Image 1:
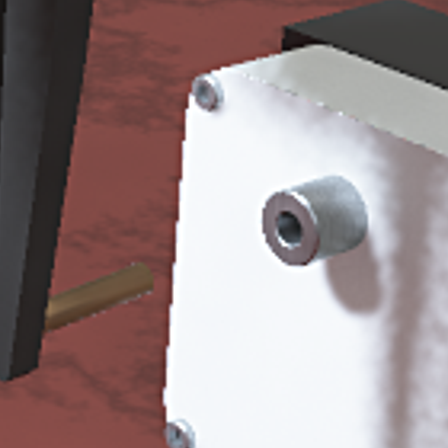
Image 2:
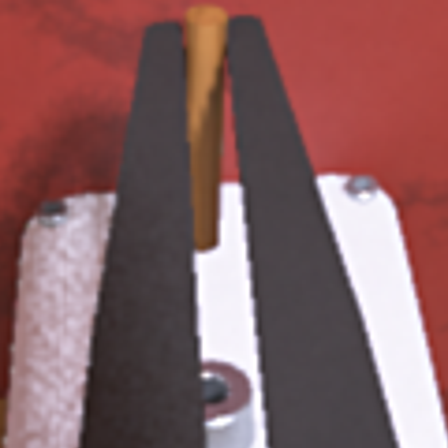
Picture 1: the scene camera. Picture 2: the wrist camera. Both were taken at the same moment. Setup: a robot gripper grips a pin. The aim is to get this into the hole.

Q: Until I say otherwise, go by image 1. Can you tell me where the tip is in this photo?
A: (144, 277)
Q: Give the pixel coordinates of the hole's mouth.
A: (288, 229)
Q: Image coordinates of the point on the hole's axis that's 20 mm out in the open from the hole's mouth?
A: (203, 257)
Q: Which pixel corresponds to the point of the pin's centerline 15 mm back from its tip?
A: (68, 307)
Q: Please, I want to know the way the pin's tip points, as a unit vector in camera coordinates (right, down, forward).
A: [0.79, -0.22, 0.57]
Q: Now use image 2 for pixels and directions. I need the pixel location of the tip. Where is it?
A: (201, 241)
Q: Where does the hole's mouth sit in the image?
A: (210, 389)
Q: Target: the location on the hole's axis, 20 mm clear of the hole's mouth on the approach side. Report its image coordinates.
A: (201, 305)
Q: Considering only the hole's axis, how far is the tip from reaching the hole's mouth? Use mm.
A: 32 mm
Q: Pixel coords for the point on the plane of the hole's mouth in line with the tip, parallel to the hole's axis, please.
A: (215, 385)
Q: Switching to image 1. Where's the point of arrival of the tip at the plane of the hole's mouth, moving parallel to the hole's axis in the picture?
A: (284, 231)
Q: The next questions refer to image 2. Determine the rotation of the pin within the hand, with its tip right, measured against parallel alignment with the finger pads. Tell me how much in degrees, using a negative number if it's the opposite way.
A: -5
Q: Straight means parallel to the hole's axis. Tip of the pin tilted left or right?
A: Left
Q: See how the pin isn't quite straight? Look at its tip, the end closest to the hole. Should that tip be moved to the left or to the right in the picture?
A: Right
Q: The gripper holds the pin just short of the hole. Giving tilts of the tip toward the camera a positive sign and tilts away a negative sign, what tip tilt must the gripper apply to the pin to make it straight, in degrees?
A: -6°
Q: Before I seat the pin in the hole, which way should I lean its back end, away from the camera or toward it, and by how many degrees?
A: Toward the camera, by 6 degrees.
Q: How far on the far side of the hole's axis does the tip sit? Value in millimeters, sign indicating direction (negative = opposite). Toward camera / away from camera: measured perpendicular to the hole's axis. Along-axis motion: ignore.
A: +1
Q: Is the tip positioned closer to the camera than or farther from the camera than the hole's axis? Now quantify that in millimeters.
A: farther, 1 mm
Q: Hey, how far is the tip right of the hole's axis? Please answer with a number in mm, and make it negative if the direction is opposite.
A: +1
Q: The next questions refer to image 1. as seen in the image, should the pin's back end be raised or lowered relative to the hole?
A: it should be raised.
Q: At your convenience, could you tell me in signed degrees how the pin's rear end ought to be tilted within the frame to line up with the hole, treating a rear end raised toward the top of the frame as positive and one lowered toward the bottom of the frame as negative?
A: +2°
